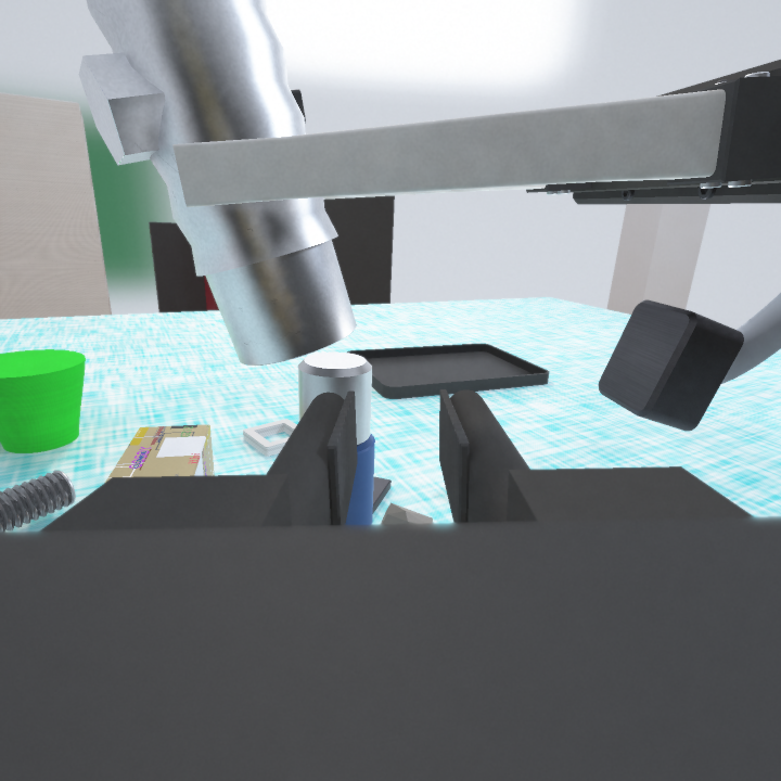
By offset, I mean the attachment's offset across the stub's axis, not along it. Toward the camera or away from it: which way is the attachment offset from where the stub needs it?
Toward

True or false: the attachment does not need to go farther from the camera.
False

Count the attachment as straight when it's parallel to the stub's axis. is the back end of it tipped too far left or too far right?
left

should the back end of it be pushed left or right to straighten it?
right

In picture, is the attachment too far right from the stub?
No
